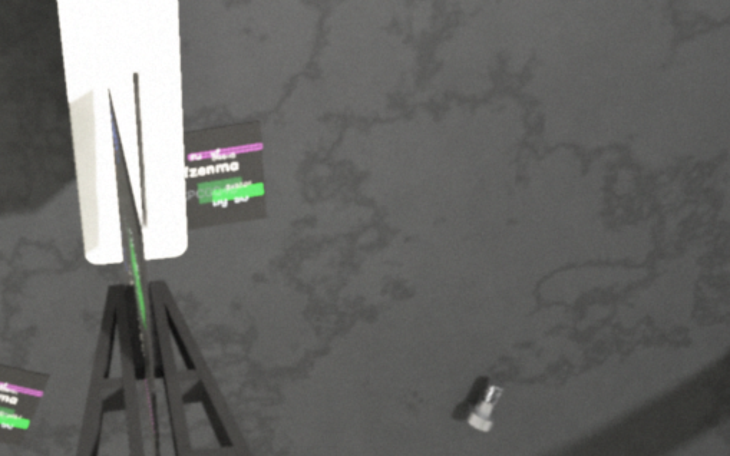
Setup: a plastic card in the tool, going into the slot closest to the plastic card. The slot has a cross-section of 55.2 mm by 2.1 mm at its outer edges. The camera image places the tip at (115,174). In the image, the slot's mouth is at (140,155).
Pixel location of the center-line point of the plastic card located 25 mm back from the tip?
(123,213)

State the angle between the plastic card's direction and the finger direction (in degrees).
9

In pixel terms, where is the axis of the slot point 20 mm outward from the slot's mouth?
(147,188)

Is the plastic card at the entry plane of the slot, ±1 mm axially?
No

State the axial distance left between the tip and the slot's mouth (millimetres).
10.3

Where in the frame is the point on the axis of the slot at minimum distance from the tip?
(144,171)

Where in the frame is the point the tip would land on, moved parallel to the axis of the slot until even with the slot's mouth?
(113,157)

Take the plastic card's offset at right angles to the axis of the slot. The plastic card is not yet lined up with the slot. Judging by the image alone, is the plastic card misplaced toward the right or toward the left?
Toward the left

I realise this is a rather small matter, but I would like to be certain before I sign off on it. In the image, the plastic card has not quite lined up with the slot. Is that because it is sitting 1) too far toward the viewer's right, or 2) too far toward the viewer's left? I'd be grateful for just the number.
2

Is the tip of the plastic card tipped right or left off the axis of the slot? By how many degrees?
1° left

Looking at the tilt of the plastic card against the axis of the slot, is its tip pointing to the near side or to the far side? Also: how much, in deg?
6° to the far side

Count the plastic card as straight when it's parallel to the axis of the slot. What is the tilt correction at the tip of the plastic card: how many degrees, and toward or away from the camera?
6° toward the camera
